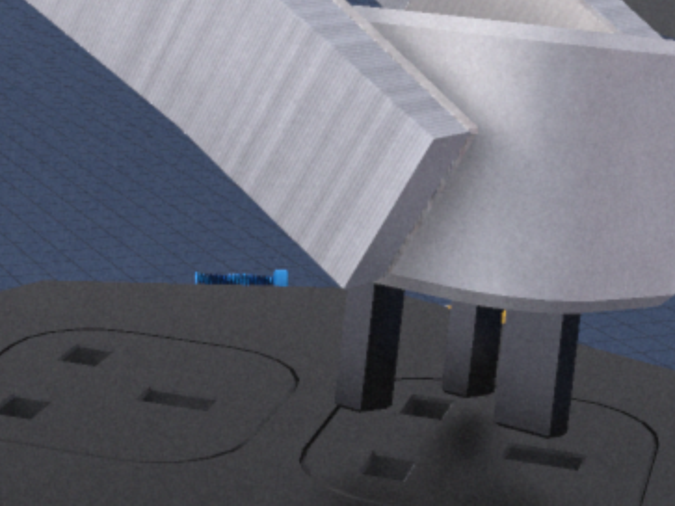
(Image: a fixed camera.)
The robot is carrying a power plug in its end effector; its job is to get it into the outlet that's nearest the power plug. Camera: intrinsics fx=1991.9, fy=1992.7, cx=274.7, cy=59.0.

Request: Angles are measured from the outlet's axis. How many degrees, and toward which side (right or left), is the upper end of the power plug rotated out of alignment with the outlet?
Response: 2° to the right

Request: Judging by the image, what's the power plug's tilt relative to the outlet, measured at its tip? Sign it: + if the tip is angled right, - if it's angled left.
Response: -2°

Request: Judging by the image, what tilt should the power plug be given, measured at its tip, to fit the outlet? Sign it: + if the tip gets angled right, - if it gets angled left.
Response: 2°

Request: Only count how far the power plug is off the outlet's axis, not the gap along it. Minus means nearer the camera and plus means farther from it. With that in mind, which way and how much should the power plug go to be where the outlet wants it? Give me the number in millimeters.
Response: +1.1 mm

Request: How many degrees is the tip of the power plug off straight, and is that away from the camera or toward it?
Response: 9°, toward the camera

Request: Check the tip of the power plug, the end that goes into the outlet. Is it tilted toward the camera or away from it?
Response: Toward the camera

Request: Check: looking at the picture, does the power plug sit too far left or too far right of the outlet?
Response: Too far left
